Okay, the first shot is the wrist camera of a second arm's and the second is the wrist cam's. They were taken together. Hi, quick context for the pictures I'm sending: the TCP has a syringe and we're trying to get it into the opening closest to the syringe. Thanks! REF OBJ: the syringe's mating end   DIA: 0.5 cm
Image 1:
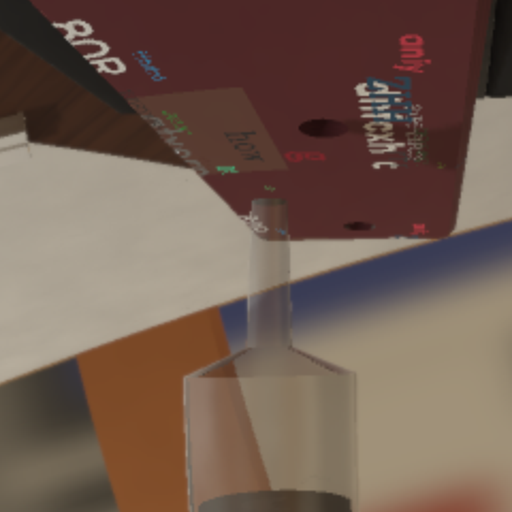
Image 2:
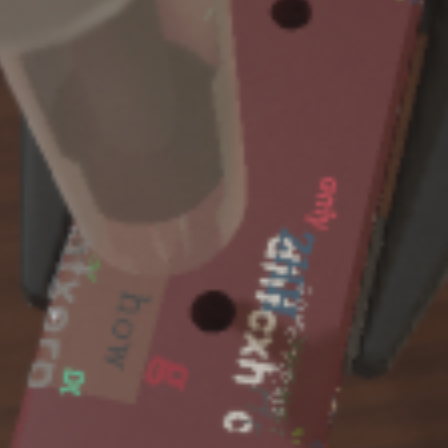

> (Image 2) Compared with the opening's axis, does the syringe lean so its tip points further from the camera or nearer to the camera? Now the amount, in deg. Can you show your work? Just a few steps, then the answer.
If it were straight, the syringe would be seen about 23° from end-on
It's seen about 19° from end-on
Its back end leans 23 - 19 = 4° nearer to the camera, so its tip points further from the camera
Answer: 4 degrees further

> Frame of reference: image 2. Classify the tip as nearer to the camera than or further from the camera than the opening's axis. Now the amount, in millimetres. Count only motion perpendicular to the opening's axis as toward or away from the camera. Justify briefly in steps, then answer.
Image 2: tip at (174, 247), opening at (212, 311)
Image 1: tip at (269, 202), opening at (323, 128)
Let g be the gap along the axis, d the offset away from image 2's camera, and s the offset to the right in image 2
s ≈ -3.2 mm
In image 2 it looks 8.5 mm out along the axis: 0.34 g + 0.94 d + 0.03 s = 8.5
In image 1 it looks 8.2 mm out along the axis: 0.92 g - 0.33 d - 0.21 s = 8.2
Solving: g = 10.1 mm, d = 5.5 mm
Answer: 5.5 mm further

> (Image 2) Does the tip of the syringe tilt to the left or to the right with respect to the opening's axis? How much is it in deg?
1 degree right

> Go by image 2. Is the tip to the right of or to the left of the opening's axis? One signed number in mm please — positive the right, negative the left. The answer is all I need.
-3.2
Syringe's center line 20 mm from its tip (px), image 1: (270, 383)
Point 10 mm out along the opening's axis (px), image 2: (208, 284)
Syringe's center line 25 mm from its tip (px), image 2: (153, 173)
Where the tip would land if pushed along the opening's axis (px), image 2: (180, 277)
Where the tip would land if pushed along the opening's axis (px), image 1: (274, 118)

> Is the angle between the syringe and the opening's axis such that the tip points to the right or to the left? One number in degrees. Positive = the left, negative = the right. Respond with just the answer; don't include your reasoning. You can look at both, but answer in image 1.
2

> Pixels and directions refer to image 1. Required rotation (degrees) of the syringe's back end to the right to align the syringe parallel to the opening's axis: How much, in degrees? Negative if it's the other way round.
-2
